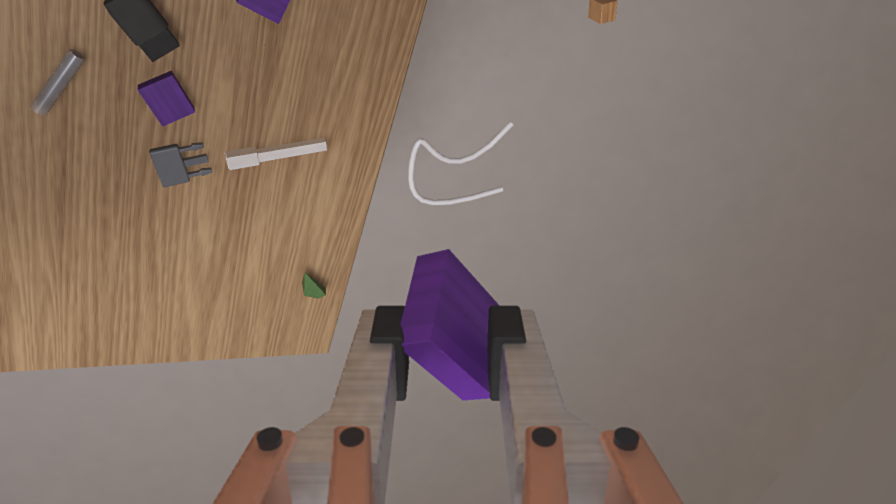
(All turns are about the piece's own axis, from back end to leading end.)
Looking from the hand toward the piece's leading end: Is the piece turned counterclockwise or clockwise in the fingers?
counterclockwise

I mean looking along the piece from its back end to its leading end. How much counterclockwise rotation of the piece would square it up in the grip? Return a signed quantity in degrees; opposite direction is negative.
-31

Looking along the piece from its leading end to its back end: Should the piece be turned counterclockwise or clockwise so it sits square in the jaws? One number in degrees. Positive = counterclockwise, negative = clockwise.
31

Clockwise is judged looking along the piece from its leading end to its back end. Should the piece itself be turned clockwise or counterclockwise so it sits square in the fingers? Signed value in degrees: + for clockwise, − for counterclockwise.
-31
